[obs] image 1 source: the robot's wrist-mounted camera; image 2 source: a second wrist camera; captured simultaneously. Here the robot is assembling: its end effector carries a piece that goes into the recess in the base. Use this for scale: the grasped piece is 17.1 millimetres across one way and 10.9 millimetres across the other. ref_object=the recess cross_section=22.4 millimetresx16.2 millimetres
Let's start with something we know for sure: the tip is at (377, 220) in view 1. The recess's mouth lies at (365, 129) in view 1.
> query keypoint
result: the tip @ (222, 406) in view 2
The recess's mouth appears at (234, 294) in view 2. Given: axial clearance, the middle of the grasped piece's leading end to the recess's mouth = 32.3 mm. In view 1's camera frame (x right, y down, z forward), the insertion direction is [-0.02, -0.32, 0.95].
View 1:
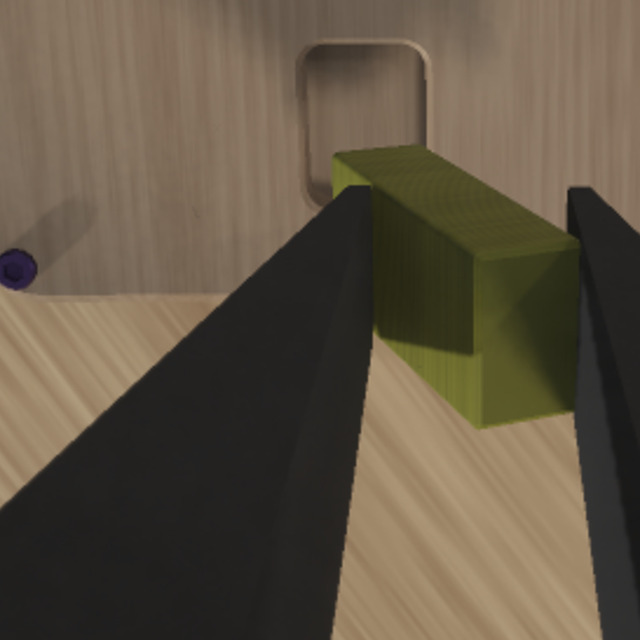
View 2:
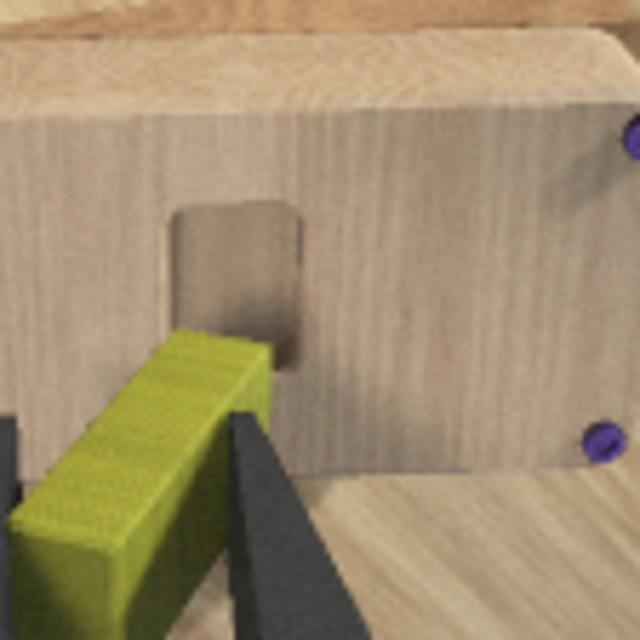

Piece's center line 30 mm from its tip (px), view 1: (486, 304)
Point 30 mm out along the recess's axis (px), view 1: (348, 192)
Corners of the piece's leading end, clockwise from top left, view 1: (335, 156), (416, 148), (417, 281), (338, 292)
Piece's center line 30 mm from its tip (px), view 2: (106, 557)
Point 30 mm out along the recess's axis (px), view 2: (252, 416)
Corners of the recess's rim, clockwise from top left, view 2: (167, 209), (304, 206), (298, 373), (169, 377)
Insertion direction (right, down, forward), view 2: [-0.01, -0.52, 0.85]
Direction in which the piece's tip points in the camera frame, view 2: [0.39, -0.49, 0.78]
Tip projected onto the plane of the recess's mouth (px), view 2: (206, 274)
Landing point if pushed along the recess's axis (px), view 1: (391, 148)

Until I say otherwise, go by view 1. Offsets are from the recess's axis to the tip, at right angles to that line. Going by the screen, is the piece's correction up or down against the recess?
The correction is up on the screen.

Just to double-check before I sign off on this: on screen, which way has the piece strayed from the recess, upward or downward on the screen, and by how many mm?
Downward, 2.6 mm

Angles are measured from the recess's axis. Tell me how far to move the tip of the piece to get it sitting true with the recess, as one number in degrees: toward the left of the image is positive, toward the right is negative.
-24°

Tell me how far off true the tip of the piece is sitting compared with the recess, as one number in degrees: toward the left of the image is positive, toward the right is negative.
24°

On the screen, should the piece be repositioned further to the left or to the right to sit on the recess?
It should be repositioned further to the left.

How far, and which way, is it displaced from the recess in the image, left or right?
3.4 mm right

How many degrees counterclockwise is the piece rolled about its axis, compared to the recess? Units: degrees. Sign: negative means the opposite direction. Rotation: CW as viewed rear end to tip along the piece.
-1
